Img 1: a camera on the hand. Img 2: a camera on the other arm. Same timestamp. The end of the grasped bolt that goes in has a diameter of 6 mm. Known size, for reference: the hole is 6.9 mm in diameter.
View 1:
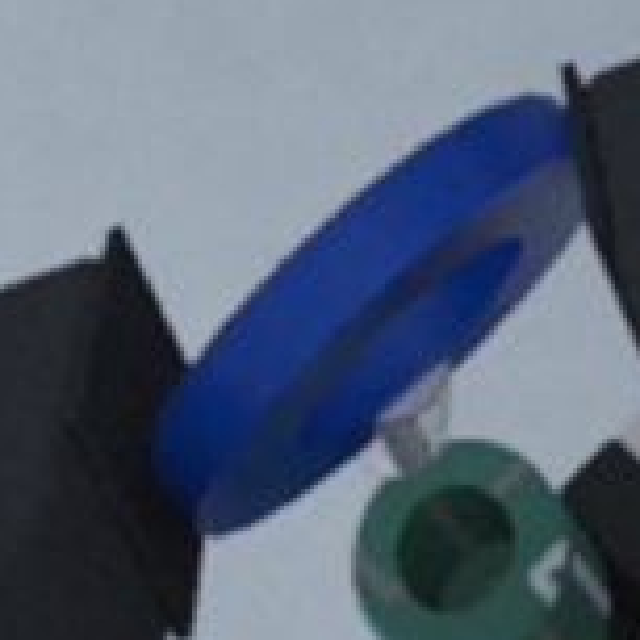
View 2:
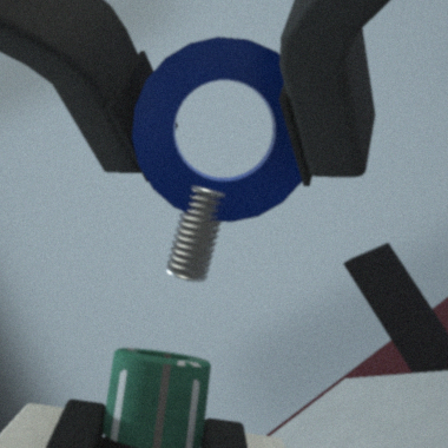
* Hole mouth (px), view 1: [454, 547]
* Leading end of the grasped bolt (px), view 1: [392, 421]
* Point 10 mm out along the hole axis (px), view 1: [396, 476]
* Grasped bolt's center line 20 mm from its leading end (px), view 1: [386, 313]
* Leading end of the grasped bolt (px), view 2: [185, 274]
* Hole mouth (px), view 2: [162, 355]
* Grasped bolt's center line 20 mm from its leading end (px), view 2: [223, 131]
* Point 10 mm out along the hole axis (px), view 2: [173, 275]
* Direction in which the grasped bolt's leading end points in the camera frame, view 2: [-0.25, 0.96, 0.10]
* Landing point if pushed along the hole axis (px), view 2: [175, 355]
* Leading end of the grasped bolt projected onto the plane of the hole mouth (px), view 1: [452, 498]
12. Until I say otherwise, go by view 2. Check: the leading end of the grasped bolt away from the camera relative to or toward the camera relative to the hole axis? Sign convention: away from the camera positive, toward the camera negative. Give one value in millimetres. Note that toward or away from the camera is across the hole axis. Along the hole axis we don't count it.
2.2
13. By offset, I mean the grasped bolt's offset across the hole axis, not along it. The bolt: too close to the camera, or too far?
Too far
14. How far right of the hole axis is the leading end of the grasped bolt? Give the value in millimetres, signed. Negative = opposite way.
1.6
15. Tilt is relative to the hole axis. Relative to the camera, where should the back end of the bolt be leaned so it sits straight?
Away from the camera
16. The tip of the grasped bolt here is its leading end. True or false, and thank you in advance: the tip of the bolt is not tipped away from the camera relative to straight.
False
